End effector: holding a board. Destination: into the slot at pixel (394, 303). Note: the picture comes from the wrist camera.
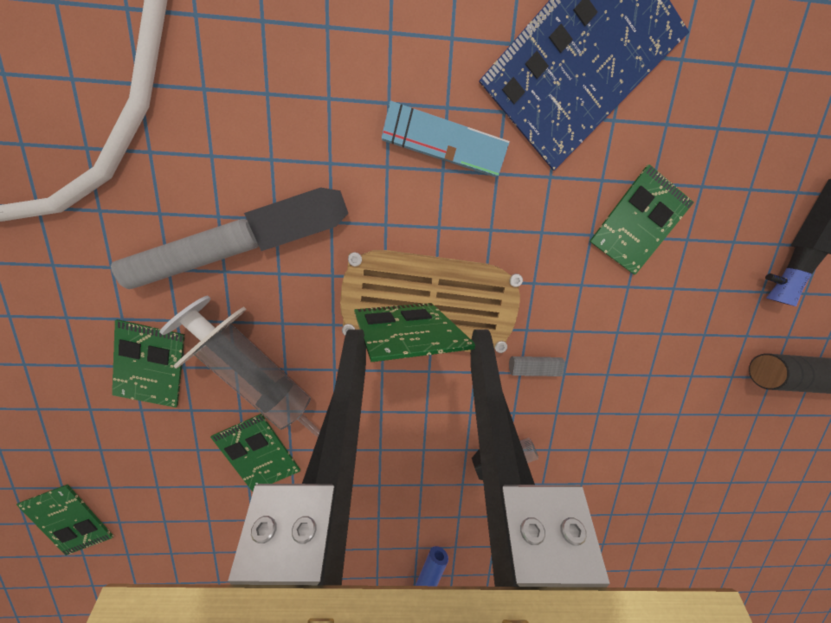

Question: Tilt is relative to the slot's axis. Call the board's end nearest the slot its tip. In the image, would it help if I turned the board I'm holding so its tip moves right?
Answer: Yes

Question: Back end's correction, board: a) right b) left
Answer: b

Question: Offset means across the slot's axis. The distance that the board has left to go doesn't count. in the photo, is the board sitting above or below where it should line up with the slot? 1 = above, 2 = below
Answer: 1

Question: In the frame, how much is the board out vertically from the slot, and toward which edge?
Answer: 6.4 mm, toward the top edge

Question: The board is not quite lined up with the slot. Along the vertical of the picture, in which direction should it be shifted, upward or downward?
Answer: Downward

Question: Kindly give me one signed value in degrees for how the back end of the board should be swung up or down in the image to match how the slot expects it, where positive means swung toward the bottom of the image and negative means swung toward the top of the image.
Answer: -2°

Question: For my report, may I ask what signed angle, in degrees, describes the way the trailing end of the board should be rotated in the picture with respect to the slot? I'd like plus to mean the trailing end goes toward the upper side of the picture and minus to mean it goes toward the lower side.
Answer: +2°

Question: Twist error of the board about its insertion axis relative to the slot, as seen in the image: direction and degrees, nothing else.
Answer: counterclockwise 8°
